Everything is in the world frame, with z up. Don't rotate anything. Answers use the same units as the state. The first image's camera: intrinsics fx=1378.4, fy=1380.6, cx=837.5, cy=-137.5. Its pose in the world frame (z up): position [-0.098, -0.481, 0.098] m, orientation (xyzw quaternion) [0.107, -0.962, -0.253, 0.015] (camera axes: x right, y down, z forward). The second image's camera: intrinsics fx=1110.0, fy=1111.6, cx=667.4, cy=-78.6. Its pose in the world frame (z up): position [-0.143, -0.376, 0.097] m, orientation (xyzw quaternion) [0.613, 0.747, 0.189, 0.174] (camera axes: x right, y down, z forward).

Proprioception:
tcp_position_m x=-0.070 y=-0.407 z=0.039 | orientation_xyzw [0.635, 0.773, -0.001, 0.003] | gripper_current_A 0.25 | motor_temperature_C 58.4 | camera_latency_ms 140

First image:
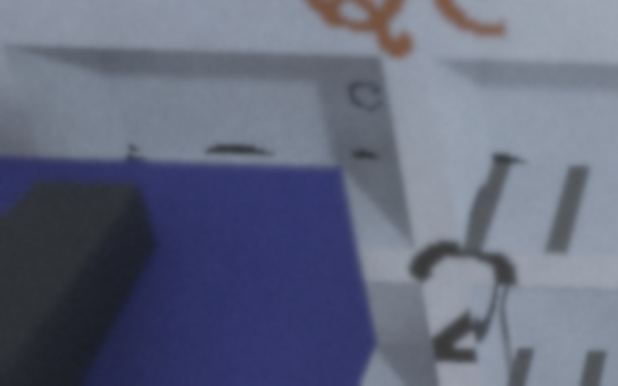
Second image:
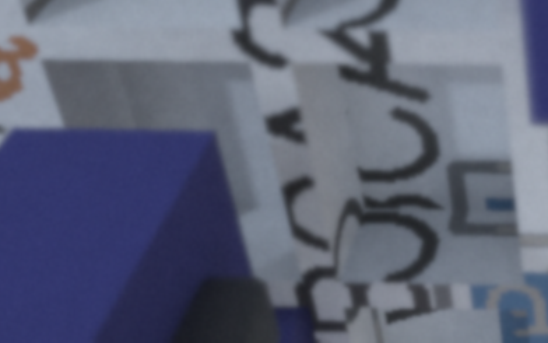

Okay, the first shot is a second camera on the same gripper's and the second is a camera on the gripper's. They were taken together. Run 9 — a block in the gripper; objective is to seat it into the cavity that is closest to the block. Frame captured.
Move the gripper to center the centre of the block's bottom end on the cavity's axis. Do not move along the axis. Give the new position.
x=-0.069 y=-0.408 z=0.039
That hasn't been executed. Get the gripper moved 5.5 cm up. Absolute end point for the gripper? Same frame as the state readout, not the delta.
x=-0.070 y=-0.407 z=0.094
